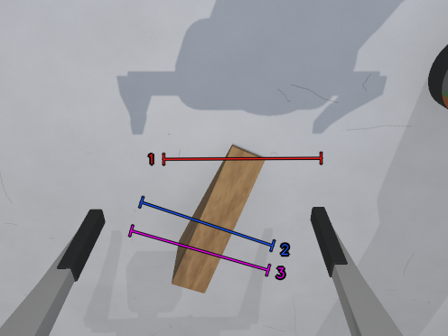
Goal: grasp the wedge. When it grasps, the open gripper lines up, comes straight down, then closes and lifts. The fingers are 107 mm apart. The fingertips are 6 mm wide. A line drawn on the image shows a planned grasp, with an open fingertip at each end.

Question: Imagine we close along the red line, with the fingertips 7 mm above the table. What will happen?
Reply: A finger catches its edge, and pushes it aside.
